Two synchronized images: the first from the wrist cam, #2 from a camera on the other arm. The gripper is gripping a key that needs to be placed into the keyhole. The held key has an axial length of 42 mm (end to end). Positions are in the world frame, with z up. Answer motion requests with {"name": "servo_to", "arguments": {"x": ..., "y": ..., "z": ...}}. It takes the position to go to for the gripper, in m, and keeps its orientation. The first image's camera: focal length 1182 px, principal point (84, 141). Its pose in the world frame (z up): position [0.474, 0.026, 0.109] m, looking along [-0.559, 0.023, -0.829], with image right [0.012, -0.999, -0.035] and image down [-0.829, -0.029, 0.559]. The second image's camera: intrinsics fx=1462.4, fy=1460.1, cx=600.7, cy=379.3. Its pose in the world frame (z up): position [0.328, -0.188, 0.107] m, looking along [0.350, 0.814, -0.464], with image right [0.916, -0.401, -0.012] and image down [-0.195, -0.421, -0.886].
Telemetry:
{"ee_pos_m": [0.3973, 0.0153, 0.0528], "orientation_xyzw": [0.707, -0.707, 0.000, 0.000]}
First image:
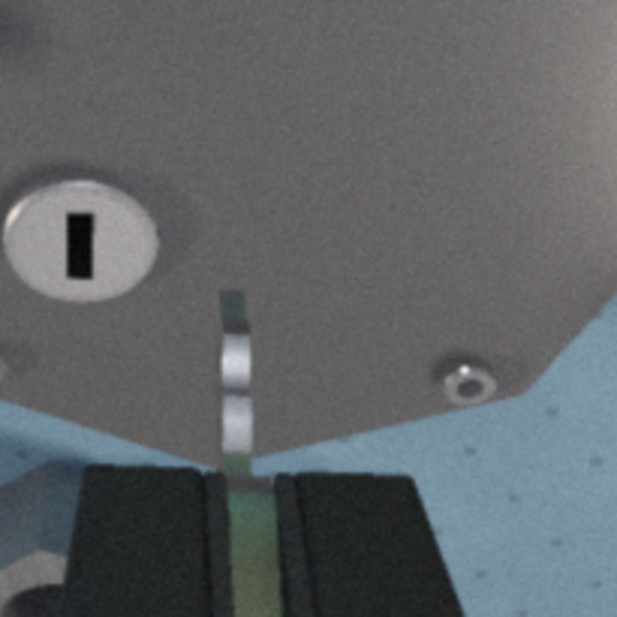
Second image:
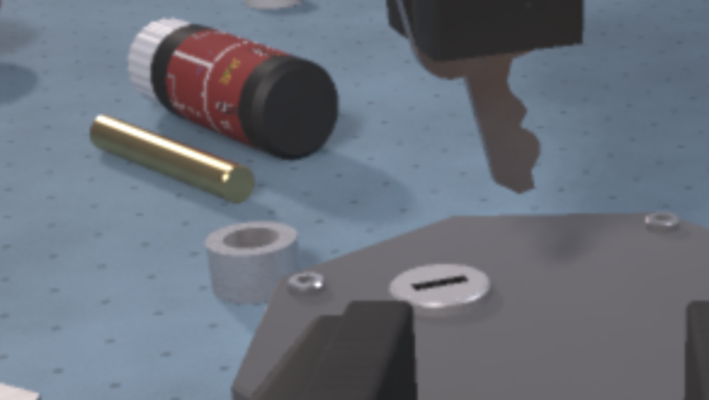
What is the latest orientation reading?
[0.707, -0.707, 0.000, 0.000]

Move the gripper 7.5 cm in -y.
{"name": "servo_to", "arguments": {"x": 0.3973, "y": -0.0597, "z": 0.0528}}
